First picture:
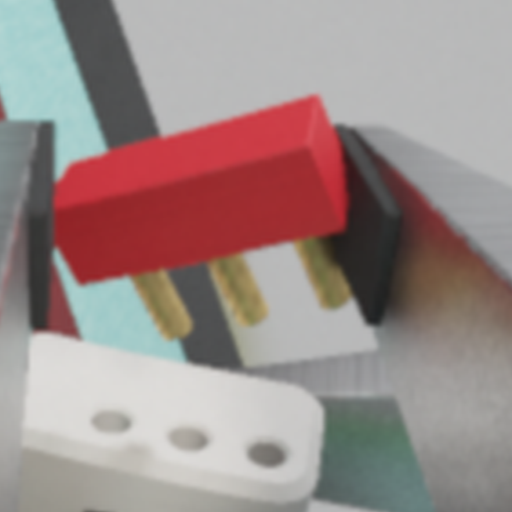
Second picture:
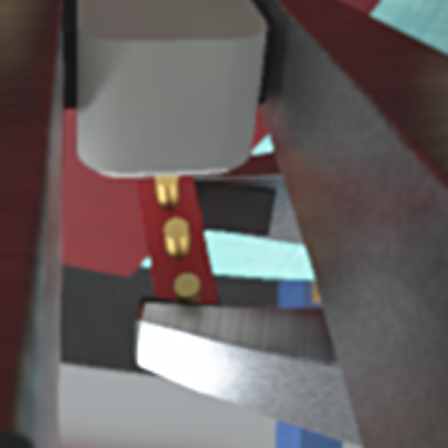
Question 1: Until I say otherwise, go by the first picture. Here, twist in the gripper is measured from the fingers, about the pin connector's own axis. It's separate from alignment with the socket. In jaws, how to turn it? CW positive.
-19°

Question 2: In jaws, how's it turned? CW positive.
+19°

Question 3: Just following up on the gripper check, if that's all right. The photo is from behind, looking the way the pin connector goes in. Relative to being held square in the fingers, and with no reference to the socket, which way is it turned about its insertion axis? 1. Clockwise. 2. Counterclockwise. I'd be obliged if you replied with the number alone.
1

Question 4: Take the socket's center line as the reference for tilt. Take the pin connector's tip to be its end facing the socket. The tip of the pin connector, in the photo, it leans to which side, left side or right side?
right

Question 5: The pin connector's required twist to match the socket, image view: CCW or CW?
CCW

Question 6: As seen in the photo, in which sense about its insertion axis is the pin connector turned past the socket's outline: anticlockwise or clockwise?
clockwise

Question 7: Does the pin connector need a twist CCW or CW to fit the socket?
It needs a 3° twist CCW.

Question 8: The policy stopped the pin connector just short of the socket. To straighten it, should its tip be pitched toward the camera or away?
Its tip should be pitched toward the camera.

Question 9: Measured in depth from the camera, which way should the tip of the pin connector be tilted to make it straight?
Toward the camera

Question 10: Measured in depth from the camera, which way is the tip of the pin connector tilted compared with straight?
Away from the camera

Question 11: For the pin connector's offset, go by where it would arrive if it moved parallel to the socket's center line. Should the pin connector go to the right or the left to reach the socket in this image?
The left

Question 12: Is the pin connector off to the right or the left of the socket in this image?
The right

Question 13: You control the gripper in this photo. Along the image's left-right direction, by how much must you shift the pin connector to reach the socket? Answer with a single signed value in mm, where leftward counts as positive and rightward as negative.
+6.1 mm
